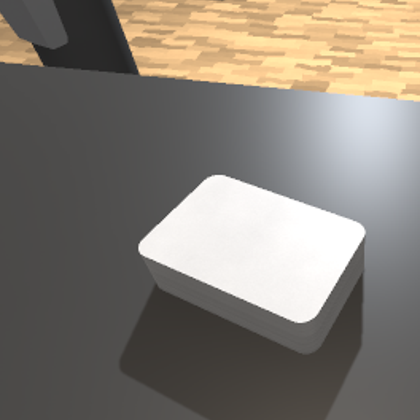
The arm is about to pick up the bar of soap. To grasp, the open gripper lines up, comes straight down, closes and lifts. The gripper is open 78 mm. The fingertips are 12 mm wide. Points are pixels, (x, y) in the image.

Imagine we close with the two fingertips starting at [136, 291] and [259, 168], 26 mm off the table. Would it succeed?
No
